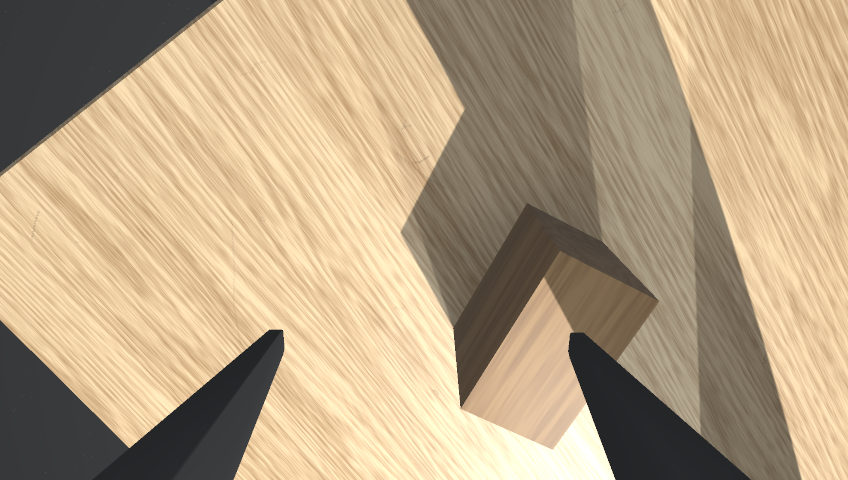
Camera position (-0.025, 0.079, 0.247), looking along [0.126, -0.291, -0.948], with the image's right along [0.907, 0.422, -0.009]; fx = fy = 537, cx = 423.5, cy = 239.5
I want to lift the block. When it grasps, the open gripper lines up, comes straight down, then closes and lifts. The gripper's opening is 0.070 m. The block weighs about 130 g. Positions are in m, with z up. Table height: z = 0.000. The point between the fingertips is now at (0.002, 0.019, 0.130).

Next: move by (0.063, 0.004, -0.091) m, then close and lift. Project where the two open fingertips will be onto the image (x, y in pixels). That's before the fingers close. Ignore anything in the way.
(483, 281) and (650, 282)

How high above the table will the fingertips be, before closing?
0.038 m

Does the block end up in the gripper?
Yes.
